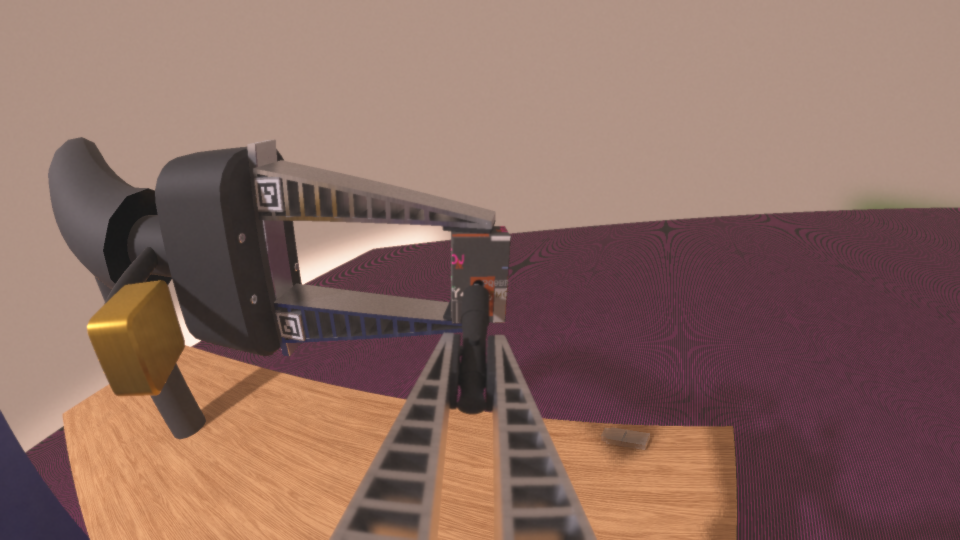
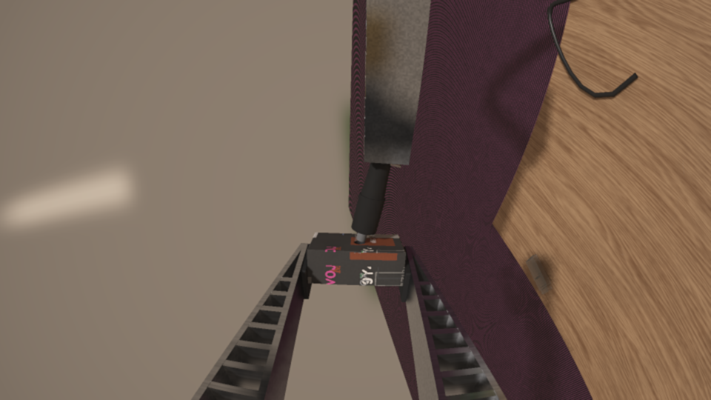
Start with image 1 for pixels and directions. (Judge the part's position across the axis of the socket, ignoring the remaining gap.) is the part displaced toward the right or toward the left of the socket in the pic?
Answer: toward the left
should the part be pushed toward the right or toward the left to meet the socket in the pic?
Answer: toward the right
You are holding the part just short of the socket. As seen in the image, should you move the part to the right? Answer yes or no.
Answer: Yes
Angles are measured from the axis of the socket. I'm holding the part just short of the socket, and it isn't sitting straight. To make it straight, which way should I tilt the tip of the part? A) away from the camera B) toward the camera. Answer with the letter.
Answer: A
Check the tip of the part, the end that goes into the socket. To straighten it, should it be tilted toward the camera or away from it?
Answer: Away from it
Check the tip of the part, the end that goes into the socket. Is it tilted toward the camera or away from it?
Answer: Toward the camera
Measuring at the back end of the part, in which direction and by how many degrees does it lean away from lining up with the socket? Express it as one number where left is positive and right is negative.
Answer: +8.8°
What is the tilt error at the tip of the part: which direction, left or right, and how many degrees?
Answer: Right, 8.8°
